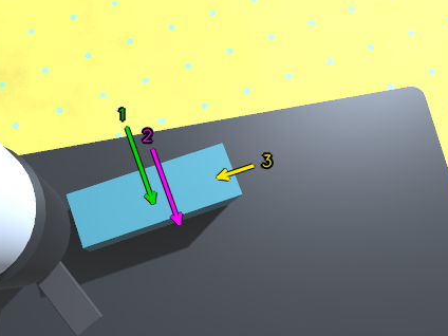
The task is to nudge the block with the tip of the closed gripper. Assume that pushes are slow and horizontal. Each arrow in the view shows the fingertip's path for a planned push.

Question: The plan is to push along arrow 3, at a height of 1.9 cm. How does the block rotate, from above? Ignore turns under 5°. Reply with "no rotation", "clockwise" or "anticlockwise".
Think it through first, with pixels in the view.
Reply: The push goes from (252, 166) to (218, 177).
In the view, it goes mostly left.
The center of mass is at (153, 199).
The push's line passes through the center of mass.
Pushing left, through the center of mass, slides it with almost no turn.
Answer: no rotation
